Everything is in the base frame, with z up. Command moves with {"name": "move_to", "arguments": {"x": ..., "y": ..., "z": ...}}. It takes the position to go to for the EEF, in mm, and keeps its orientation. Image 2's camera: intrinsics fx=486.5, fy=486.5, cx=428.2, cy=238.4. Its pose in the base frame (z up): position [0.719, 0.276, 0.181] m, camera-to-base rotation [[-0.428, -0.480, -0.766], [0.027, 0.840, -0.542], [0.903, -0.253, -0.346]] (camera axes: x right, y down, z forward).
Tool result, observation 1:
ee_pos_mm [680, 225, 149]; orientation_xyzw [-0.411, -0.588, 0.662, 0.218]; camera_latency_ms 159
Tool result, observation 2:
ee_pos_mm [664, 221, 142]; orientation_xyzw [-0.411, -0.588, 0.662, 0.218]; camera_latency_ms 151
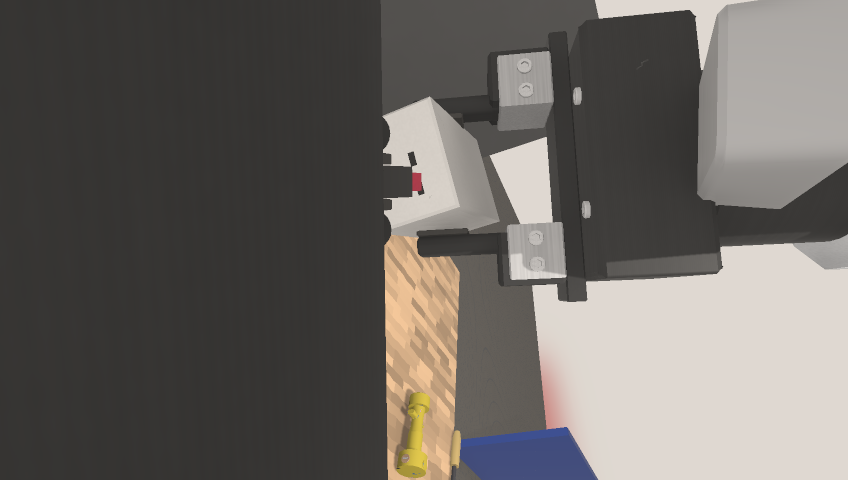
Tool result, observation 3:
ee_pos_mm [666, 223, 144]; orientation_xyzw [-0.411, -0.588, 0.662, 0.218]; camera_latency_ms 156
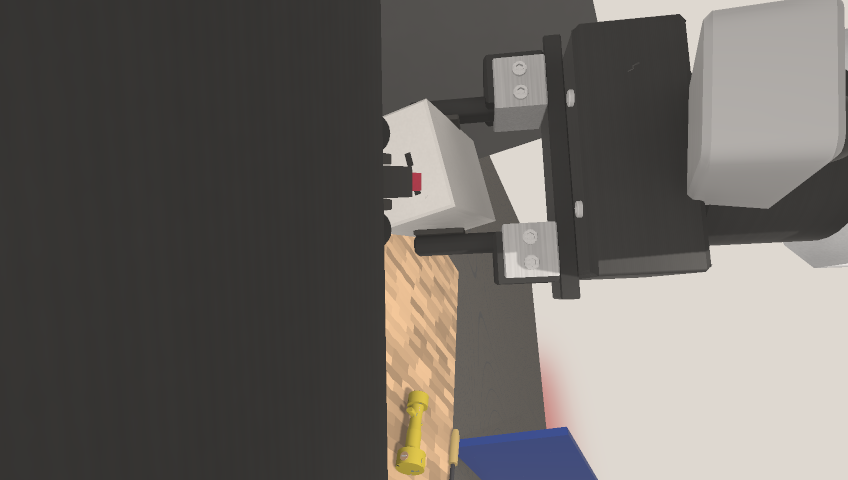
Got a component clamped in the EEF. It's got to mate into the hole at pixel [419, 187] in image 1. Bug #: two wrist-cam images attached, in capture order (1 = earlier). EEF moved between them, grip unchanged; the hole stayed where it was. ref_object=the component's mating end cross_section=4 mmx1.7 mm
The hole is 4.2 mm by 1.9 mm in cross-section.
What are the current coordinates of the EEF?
[666, 223, 144]
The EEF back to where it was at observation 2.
{"name": "move_to", "arguments": {"x": 664, "y": 221, "z": 142}}
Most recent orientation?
[-0.411, -0.588, 0.662, 0.218]
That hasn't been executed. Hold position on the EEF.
{"name": "move_to", "arguments": {"x": 666, "y": 223, "z": 144}}
